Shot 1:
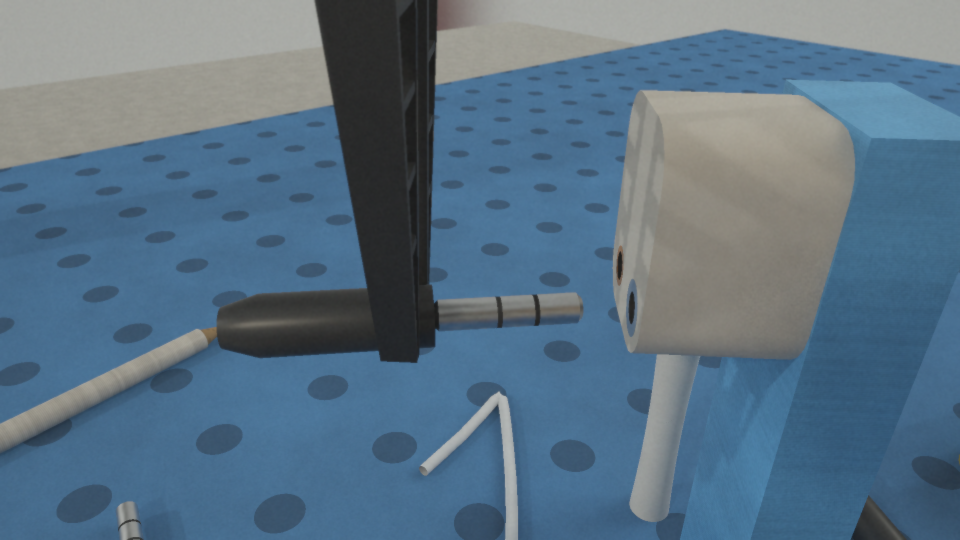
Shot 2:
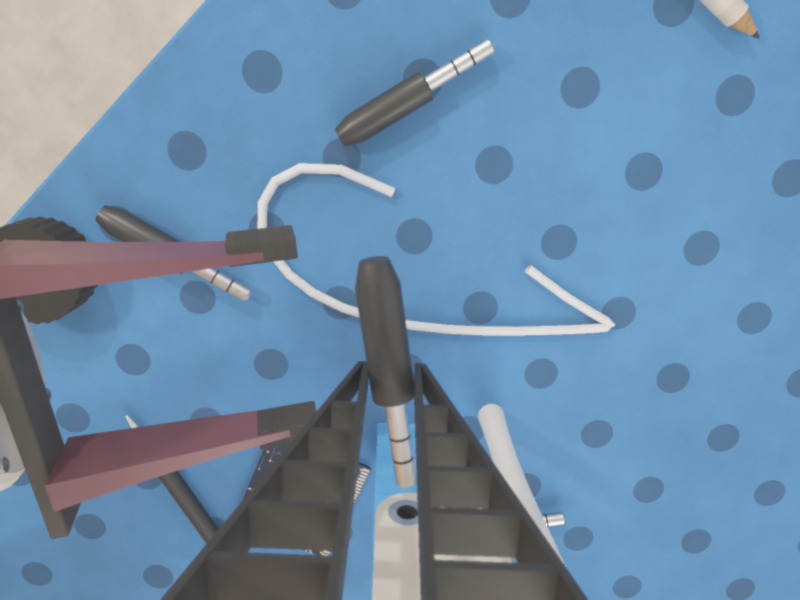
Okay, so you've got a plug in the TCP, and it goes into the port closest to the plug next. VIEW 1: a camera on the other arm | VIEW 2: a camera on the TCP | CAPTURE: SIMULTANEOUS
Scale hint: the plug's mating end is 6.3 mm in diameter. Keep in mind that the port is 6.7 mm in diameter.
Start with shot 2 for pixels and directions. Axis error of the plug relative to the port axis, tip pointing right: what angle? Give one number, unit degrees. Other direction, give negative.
9.8
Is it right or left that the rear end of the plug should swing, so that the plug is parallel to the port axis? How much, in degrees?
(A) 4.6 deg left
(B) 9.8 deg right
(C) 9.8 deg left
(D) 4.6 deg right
B
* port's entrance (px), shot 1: (631, 307)
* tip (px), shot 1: (580, 307)
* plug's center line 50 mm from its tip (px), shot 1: (330, 321)
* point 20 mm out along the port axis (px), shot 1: (533, 303)
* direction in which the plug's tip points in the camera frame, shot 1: [0.99, -0.05, 0.12]
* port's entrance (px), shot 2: (407, 512)
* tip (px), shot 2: (406, 483)
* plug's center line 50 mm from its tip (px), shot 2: (384, 331)
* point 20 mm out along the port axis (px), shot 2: (410, 456)
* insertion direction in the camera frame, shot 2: [-0.05, 0.94, 0.32]
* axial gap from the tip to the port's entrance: 0.010 m
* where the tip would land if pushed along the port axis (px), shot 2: (404, 512)
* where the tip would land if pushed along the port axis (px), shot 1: (632, 309)
